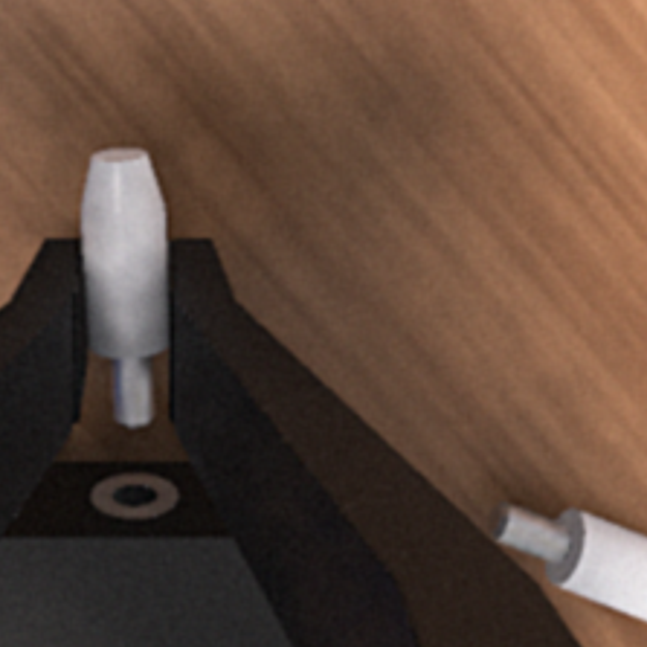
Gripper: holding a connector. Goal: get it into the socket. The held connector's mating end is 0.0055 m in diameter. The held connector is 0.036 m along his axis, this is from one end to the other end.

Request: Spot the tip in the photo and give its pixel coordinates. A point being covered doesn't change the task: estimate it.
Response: (134, 421)
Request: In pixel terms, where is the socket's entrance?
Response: (134, 495)
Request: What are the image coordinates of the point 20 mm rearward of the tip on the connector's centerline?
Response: (126, 276)
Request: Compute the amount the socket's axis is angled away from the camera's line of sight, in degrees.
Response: 61
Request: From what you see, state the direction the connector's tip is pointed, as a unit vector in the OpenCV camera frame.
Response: [0.05, 0.98, 0.17]
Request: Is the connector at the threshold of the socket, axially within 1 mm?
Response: No
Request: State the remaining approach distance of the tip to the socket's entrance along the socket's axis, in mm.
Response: 8.3 mm
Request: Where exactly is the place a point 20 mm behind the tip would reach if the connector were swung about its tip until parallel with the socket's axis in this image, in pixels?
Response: (133, 276)
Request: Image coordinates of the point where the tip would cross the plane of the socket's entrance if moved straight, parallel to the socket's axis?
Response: (134, 479)
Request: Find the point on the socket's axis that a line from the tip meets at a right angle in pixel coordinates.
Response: (134, 436)
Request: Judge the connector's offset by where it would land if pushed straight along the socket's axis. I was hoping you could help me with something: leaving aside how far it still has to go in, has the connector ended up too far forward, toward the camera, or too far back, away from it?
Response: back
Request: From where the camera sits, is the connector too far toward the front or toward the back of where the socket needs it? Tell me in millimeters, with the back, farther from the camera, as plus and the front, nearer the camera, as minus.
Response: +4.3 mm
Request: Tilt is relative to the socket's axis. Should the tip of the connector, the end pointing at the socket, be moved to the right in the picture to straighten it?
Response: No
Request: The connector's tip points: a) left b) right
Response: b
